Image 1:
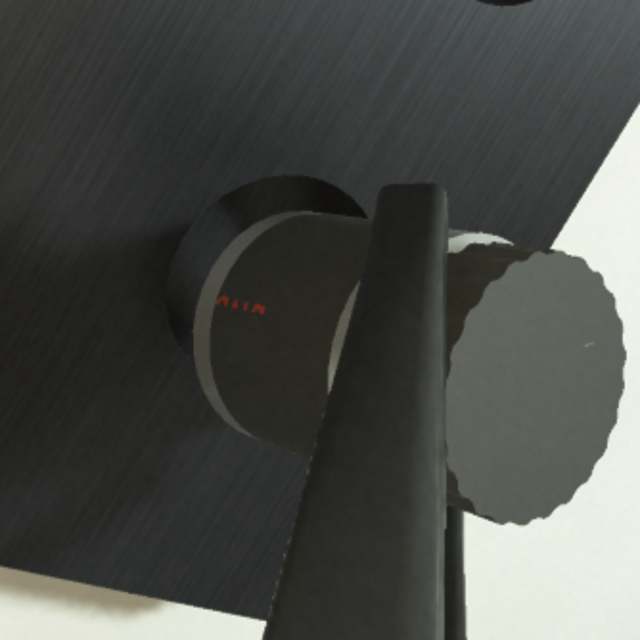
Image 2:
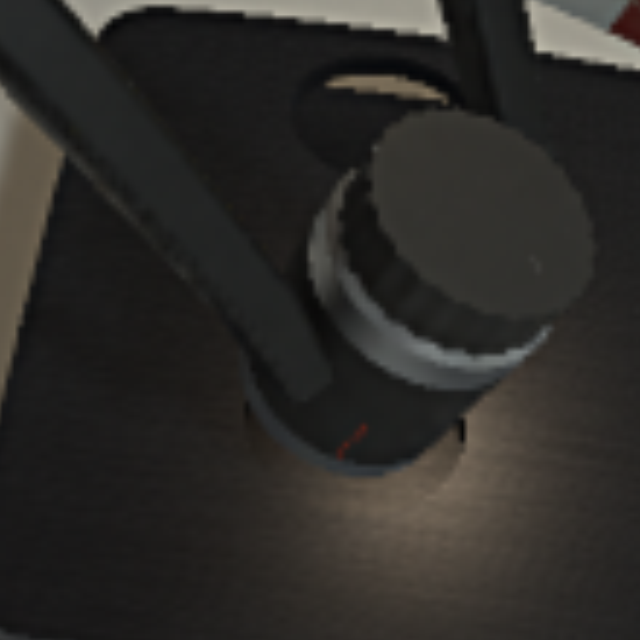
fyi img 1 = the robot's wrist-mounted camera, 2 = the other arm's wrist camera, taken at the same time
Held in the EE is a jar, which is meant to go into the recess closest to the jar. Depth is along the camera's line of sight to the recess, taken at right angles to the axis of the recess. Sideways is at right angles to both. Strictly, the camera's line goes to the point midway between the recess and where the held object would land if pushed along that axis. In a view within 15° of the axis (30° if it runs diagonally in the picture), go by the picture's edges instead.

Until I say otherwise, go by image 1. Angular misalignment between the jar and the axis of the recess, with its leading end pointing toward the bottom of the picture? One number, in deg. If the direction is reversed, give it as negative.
18.4

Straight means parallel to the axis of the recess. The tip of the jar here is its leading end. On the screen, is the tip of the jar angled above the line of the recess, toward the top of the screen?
No

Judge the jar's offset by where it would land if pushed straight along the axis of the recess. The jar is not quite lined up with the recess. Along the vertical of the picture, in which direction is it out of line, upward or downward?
Downward

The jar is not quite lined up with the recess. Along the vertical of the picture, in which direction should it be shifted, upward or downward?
Upward
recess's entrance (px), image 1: [278, 284]
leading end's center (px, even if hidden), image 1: [288, 325]
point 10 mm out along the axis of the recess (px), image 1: [301, 305]
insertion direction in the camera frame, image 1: [-0.53, -0.38, 0.76]
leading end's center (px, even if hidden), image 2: [339, 381]
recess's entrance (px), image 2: [355, 420]
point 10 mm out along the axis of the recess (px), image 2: [360, 389]
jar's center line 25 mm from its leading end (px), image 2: [396, 313]
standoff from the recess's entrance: 10.8 mm
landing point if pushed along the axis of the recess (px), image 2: [334, 414]
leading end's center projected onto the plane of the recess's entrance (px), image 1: [264, 301]

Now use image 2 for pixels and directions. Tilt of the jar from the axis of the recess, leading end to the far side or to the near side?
far side

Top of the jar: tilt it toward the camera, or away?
Away

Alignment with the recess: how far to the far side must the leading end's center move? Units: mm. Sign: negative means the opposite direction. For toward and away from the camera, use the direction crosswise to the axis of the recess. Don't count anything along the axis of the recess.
-0.5
